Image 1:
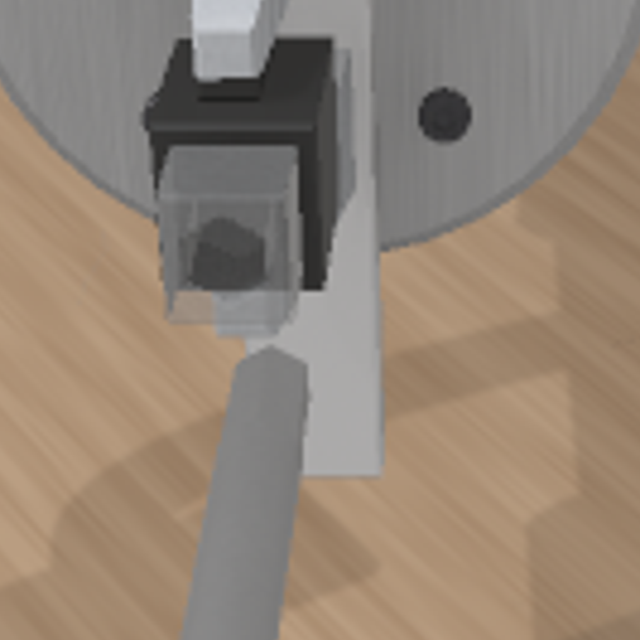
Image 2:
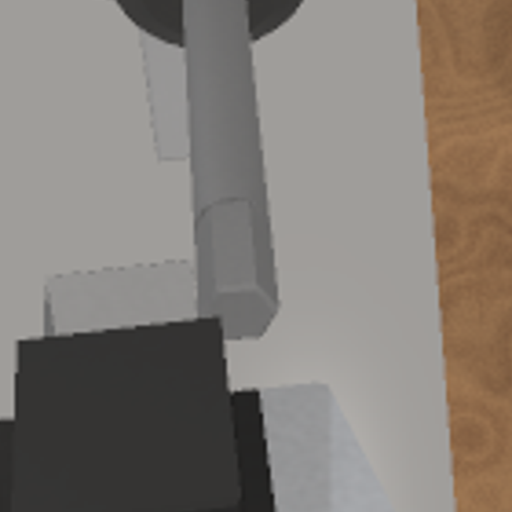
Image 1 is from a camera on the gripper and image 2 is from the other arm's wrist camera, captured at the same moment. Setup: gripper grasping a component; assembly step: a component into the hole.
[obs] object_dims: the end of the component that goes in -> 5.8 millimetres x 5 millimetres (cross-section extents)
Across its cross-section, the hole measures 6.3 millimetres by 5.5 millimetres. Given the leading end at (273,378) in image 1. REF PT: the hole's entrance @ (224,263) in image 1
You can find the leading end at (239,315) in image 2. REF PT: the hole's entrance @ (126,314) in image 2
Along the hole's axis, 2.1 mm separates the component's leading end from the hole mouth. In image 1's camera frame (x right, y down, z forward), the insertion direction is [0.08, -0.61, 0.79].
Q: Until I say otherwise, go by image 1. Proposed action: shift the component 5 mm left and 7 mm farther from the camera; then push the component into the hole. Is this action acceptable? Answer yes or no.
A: No. That move goes the wrong way. Move the component 5 mm left and 7 mm closer to the camera. Then slide it straight in.
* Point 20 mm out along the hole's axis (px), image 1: (188,414)
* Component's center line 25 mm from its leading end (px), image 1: (236,596)
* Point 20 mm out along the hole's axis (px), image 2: (118,147)
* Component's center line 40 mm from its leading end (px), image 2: (216,24)
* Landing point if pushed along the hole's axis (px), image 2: (241,335)
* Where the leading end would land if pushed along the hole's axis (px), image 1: (276,363)

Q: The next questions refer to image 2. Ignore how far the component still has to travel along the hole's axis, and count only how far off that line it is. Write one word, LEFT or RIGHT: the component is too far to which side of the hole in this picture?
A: RIGHT

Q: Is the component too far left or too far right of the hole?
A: right
